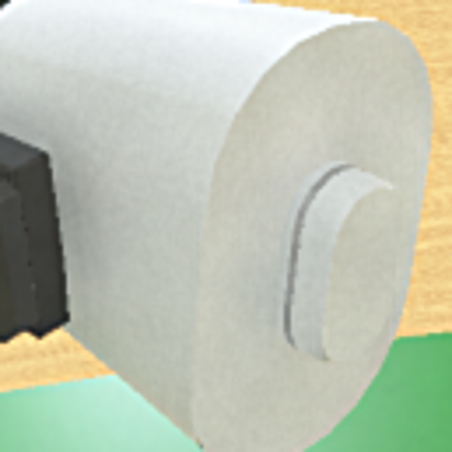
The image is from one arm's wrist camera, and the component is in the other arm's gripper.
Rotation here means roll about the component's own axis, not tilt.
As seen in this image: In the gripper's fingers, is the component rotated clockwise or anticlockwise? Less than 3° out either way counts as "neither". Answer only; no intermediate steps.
Clockwise

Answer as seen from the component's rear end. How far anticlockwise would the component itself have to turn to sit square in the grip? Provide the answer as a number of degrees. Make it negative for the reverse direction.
-11.1
